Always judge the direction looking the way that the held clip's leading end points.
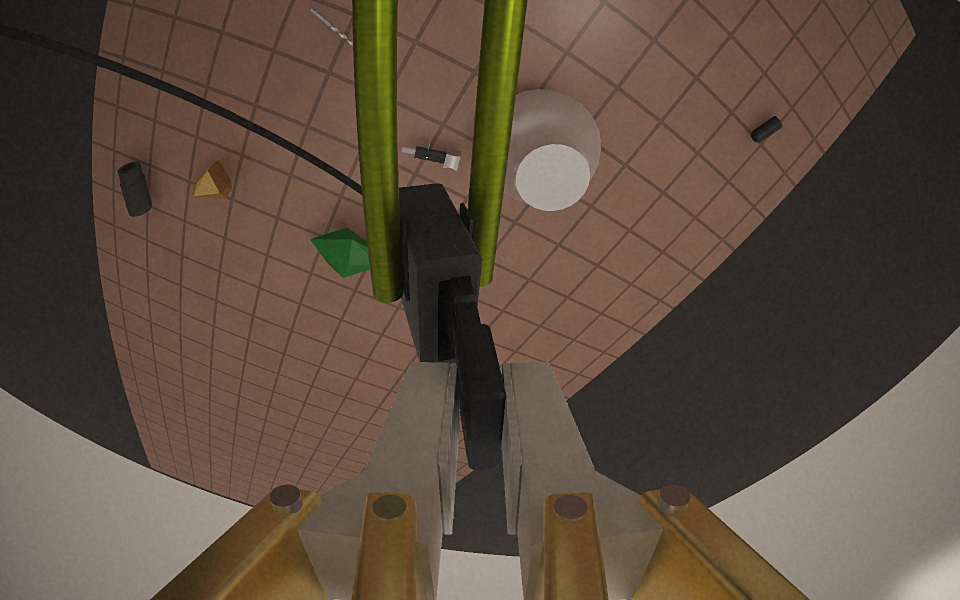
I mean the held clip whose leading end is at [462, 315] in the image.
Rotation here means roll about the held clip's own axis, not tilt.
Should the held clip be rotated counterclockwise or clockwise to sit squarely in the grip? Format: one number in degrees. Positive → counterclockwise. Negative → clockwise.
0

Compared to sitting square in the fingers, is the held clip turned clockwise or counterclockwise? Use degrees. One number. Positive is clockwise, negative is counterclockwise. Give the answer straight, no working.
0
